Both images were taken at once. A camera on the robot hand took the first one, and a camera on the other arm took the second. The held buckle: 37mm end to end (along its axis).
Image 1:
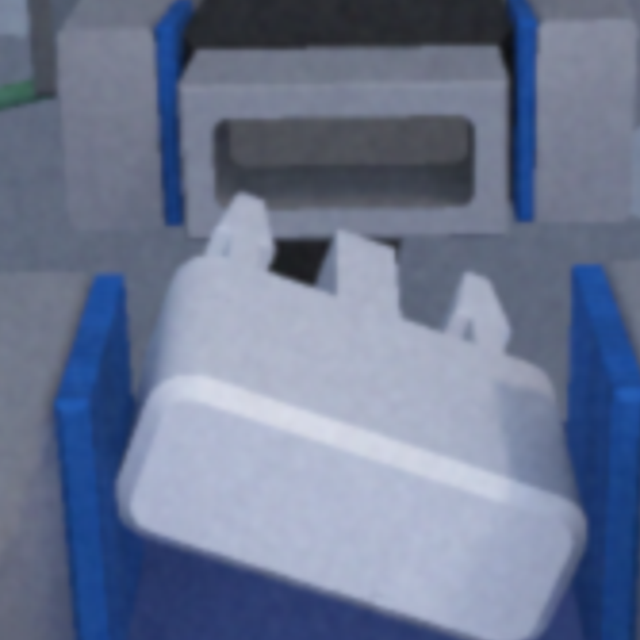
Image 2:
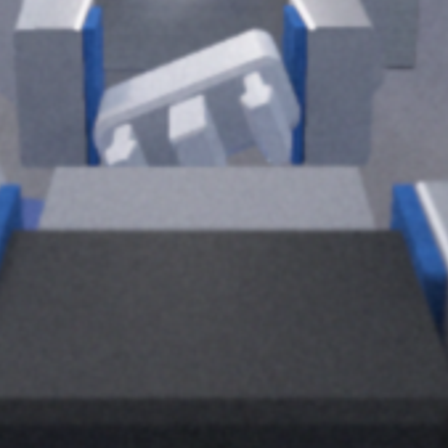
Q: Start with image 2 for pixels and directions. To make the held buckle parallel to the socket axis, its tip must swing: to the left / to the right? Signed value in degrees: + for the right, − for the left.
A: -1

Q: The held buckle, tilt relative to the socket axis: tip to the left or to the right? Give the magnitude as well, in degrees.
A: Right, 1°

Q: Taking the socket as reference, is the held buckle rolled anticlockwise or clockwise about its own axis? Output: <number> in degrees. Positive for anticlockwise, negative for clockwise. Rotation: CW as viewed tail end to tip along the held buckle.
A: -22

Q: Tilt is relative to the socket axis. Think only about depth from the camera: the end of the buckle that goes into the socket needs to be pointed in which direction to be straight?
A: Away from the camera

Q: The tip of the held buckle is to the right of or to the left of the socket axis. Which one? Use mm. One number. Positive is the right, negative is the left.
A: -0.8

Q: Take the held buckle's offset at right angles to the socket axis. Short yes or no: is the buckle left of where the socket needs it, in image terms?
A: Yes

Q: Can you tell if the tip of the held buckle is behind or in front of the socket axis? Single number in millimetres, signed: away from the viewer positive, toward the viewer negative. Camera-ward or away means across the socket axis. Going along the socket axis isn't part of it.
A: 2.6

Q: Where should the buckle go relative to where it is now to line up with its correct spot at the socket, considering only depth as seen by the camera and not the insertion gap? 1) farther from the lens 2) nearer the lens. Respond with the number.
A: 2

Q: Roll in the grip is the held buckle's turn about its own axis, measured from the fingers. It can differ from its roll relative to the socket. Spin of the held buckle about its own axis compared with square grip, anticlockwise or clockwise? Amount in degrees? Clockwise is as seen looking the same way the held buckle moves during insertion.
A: Clockwise, 22°
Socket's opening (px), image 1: (343,163)
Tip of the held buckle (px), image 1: (347,281)
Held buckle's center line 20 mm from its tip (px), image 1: (349,398)
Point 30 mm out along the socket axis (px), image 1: (334,261)
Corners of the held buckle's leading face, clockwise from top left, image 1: (237,191), (491,280), (453,368), (203,282)
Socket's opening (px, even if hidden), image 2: (206,232)
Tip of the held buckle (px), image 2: (199,162)
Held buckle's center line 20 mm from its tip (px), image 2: (196,120)
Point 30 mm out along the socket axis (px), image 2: (206,130)
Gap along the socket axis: 26.4 mm
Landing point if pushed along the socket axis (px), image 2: (198,257)
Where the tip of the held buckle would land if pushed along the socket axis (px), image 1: (353,192)
